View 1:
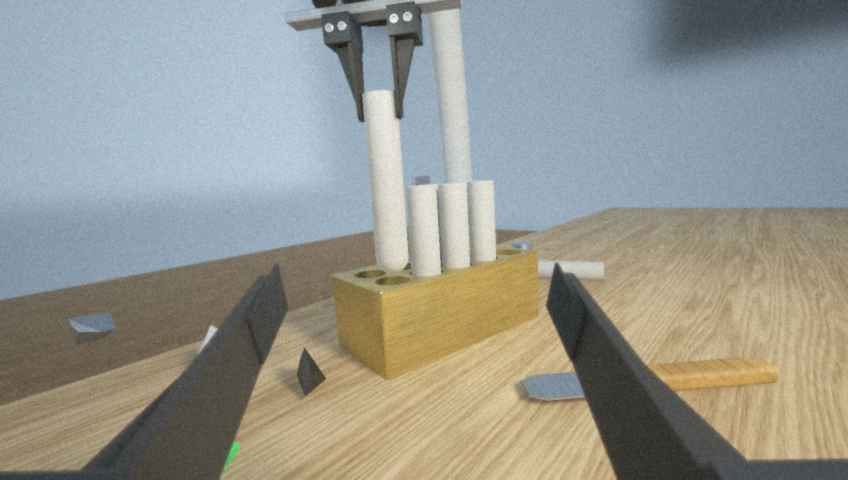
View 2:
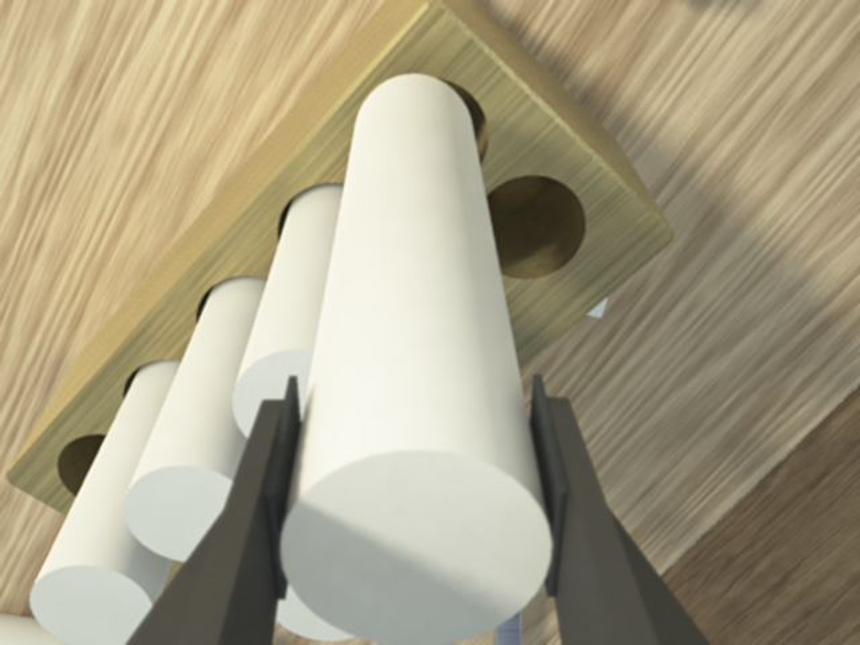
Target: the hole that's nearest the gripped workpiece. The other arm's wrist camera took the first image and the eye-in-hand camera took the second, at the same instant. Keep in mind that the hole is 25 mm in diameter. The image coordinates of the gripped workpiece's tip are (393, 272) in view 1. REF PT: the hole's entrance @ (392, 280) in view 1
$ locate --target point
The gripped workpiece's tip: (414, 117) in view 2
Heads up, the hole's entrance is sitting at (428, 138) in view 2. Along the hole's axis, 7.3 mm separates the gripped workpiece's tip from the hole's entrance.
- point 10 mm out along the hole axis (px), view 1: (391, 266)
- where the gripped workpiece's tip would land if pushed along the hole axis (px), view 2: (413, 106)
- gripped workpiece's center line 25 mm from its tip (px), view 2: (414, 162)
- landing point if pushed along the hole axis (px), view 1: (394, 283)

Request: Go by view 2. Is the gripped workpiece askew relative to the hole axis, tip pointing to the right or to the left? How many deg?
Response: 0°

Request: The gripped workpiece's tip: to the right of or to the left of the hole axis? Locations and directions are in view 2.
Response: left

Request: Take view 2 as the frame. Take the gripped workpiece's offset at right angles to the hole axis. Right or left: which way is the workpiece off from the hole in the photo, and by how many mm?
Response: Left, 2.8 mm
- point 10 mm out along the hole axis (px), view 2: (429, 154)
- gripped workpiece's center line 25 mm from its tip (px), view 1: (390, 236)

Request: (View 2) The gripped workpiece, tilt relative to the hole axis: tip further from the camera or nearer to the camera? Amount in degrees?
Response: 0°

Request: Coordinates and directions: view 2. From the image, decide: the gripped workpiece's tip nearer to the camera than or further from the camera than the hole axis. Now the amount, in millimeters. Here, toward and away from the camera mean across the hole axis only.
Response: 6.7 mm nearer

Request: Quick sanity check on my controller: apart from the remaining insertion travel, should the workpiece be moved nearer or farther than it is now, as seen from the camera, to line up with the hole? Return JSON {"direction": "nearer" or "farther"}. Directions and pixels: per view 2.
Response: {"direction": "farther"}

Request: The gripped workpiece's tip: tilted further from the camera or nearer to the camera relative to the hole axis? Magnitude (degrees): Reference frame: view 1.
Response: 0°

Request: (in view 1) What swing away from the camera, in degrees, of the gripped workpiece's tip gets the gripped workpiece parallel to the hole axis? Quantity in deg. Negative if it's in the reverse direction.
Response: 0

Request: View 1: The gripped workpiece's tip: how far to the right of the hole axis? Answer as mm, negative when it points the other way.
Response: 1.2

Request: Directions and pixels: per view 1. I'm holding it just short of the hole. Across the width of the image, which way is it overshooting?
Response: To the right.

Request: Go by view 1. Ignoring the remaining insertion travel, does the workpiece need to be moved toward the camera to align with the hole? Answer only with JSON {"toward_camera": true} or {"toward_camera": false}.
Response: {"toward_camera": false}
